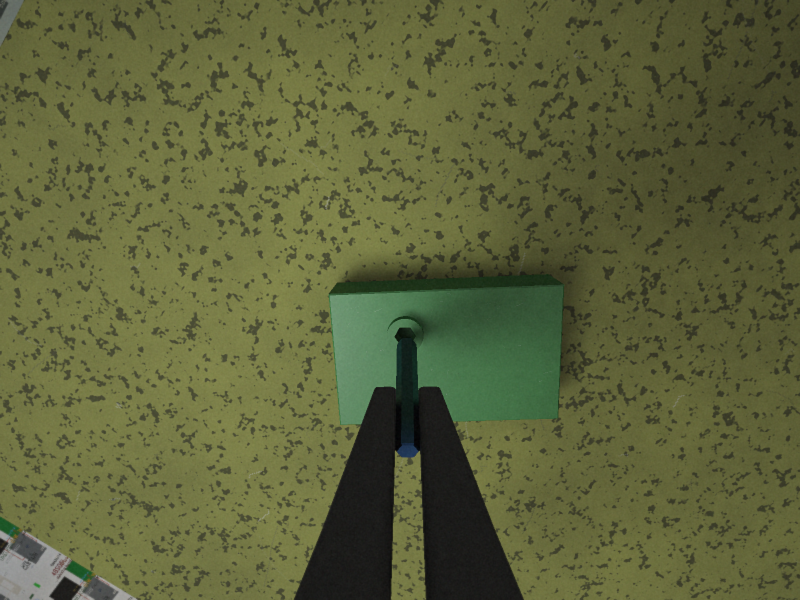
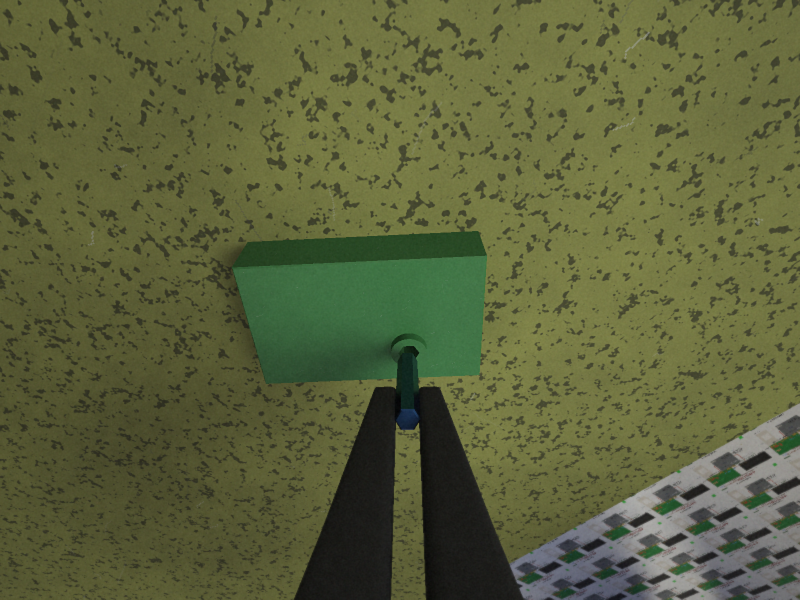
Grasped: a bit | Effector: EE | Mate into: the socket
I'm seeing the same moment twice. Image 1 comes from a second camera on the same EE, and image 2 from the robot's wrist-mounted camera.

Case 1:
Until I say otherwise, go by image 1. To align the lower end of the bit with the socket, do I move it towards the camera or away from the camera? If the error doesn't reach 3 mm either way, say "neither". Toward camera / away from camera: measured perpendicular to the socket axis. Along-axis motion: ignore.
neither
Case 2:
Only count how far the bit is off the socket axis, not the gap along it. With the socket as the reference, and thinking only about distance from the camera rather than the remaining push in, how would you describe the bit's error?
Further from the camera than the target
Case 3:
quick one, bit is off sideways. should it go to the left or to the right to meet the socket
to the left
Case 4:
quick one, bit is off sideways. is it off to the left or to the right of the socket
to the right
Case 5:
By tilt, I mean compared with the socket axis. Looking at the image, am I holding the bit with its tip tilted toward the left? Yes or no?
Yes
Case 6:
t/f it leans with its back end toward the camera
false
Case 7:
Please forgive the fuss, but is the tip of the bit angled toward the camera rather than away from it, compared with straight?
Yes
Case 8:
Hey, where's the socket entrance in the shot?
[405, 336]
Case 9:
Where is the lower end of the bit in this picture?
[406, 344]
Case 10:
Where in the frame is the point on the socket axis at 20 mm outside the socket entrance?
[404, 356]
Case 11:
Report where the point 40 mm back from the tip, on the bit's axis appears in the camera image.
[407, 437]
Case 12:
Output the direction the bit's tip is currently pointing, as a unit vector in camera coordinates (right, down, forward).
[0.00, -0.57, 0.82]
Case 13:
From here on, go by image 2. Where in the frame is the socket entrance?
[408, 353]
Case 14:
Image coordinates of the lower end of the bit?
[407, 360]
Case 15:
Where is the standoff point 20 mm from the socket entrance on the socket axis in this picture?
[410, 392]
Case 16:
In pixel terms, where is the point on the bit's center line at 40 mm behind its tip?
[407, 411]
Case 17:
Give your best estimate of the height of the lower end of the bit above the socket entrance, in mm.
5.2 mm
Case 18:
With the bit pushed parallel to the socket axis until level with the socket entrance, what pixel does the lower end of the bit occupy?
[407, 351]
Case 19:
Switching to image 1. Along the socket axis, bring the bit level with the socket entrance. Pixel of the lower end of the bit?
[406, 339]
